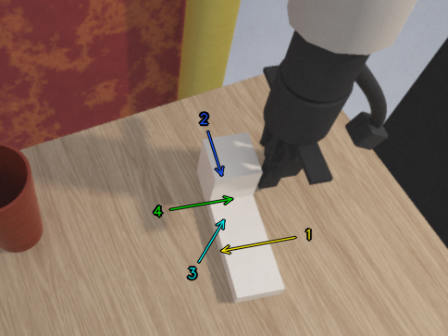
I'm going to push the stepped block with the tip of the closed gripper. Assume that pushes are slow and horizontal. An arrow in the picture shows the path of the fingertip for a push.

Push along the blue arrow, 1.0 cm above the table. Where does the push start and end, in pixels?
From (208, 131) to (221, 174)

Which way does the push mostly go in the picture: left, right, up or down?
down

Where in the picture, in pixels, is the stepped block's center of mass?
(233, 199)

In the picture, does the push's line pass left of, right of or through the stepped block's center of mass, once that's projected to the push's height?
Through it

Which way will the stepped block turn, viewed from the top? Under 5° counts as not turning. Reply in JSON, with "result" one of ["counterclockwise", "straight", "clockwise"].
{"result": "straight"}
